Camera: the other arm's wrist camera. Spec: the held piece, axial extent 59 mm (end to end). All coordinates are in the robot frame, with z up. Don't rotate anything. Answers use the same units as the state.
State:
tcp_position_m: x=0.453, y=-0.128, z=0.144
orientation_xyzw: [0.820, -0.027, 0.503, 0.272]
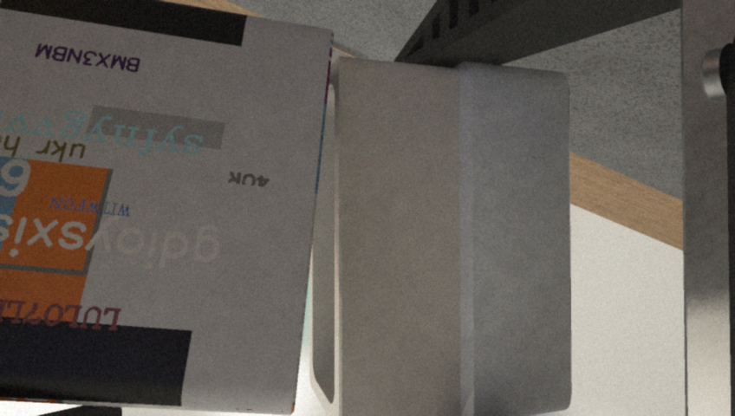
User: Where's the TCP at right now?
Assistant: x=0.453, y=-0.128, z=0.144
